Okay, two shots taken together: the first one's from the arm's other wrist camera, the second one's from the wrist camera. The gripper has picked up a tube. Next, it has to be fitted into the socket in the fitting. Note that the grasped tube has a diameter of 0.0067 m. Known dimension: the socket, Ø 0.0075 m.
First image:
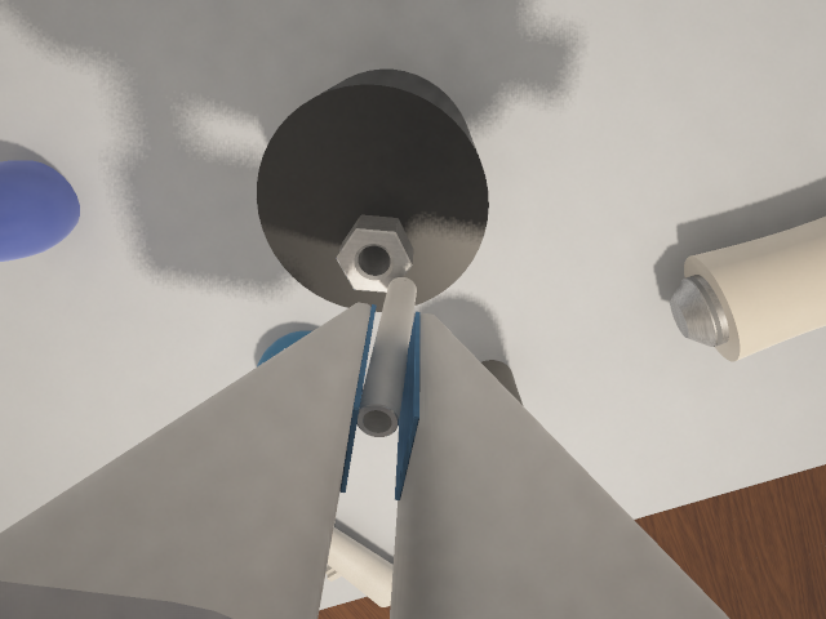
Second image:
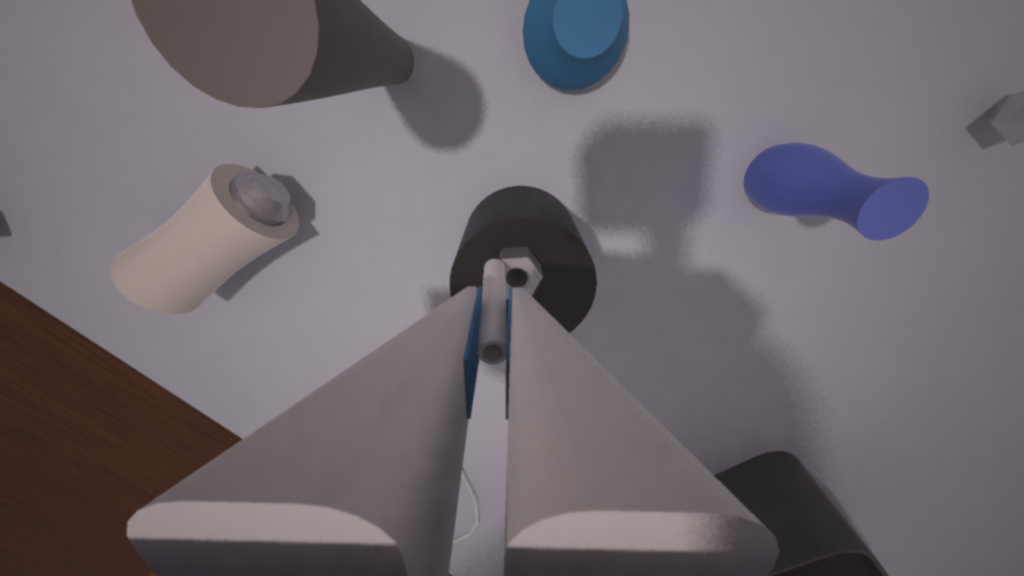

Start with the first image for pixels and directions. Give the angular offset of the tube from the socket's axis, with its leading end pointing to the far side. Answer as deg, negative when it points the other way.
-1
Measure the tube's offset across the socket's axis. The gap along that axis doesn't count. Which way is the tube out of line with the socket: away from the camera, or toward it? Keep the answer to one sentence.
It is out of line away from the camera.
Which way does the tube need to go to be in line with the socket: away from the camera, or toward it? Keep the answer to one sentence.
It needs to go toward the camera.
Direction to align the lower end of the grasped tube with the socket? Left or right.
left
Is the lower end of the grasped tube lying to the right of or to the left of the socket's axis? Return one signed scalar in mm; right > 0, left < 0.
7.4
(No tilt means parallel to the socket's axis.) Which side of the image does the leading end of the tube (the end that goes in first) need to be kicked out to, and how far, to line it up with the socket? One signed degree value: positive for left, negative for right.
2°
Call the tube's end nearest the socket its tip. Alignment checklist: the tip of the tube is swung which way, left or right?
right
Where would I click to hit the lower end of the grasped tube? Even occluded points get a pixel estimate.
(402, 290)
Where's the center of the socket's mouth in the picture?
(374, 262)
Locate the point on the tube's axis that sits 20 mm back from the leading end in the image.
(393, 335)
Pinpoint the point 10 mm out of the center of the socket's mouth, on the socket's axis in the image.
(369, 281)
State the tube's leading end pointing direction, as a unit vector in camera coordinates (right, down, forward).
[0.07, -0.48, 0.87]
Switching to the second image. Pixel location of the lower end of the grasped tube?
(494, 268)
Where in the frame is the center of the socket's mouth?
(516, 279)
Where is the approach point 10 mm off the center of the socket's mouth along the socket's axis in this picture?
(517, 293)
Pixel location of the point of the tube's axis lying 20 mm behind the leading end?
(493, 297)
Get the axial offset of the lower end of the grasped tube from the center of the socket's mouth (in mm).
1.8
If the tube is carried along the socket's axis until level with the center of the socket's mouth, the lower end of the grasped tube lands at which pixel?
(494, 266)
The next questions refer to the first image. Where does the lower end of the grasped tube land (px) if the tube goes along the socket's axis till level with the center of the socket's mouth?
(402, 286)
